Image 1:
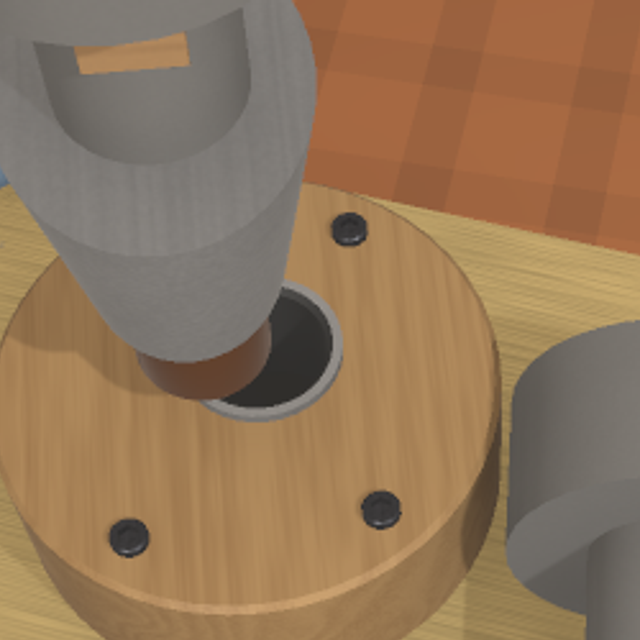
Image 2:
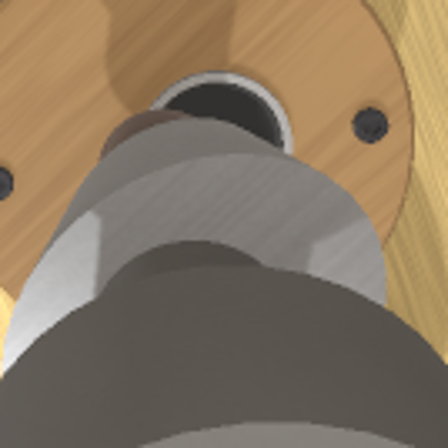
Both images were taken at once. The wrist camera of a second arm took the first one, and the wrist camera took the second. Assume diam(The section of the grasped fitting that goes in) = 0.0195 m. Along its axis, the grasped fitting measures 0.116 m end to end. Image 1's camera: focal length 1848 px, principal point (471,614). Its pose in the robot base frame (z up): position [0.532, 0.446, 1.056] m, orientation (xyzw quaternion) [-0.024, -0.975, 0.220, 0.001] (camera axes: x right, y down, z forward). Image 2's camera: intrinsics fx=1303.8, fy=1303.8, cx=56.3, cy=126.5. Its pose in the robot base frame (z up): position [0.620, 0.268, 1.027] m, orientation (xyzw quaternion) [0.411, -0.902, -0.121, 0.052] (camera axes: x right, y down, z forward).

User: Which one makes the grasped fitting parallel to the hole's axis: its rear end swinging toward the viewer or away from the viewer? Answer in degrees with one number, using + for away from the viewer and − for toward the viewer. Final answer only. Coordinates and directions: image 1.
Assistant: 2.3
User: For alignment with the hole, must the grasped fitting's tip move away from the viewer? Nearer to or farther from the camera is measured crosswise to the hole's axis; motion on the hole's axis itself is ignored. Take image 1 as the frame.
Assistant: Yes
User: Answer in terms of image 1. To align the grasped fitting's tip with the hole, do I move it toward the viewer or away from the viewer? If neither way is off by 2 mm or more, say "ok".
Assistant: Away
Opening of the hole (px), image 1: (259,345)
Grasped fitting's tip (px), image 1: (204,344)
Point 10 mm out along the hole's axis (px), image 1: (251,307)
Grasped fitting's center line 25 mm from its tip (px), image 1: (183,243)
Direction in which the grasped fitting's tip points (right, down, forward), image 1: [-0.02, 0.40, 0.92]
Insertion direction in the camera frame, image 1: [0.01, 0.43, 0.90]
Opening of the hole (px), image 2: (215,147)
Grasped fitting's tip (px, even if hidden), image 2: (160,166)
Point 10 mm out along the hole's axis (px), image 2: (222,165)
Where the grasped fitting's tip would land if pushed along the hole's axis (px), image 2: (155,146)
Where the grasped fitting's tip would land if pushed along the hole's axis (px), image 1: (214,388)
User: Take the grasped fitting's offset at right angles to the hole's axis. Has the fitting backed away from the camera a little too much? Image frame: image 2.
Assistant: No
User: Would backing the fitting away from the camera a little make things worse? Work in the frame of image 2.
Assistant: No
